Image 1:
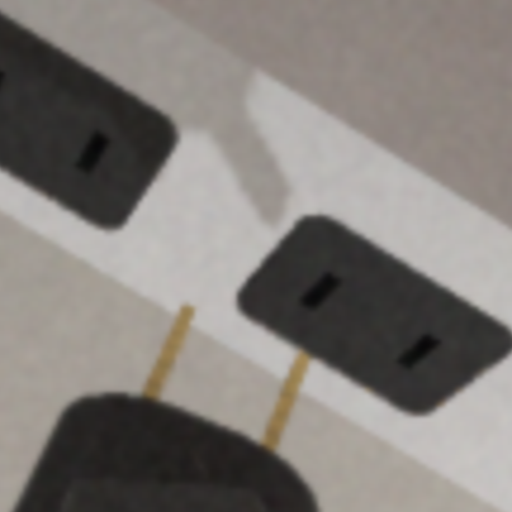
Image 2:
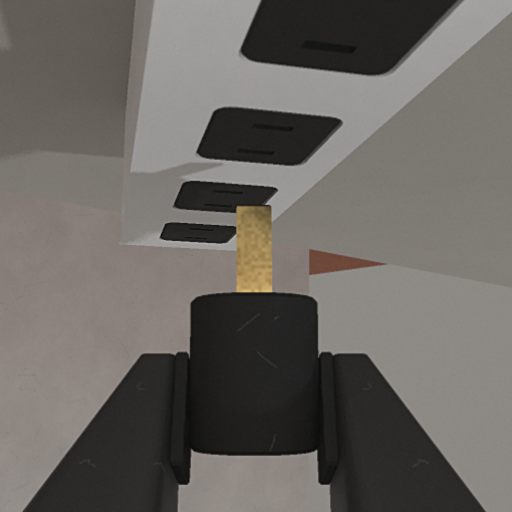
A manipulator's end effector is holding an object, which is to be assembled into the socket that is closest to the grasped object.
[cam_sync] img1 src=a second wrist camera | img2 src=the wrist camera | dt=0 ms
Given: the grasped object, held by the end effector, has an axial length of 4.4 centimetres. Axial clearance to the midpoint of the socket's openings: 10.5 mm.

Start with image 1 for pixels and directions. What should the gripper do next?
Roll the object 13° clockwise, as seen from its tail end. Shift the object 12 mm right and 2 mm to the far side. Then slide it straight in.
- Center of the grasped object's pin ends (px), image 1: [241, 343]
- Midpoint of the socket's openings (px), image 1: [369, 321]
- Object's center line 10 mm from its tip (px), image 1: [209, 419]
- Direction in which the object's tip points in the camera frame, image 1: [0.36, -0.78, 0.51]
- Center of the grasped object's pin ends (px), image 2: [254, 214]
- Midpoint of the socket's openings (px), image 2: [263, 140]
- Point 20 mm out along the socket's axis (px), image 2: [262, 252]
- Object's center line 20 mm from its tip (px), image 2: [254, 318]
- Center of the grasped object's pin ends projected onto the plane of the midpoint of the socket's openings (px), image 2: [254, 161]
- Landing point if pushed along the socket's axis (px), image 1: [273, 271]
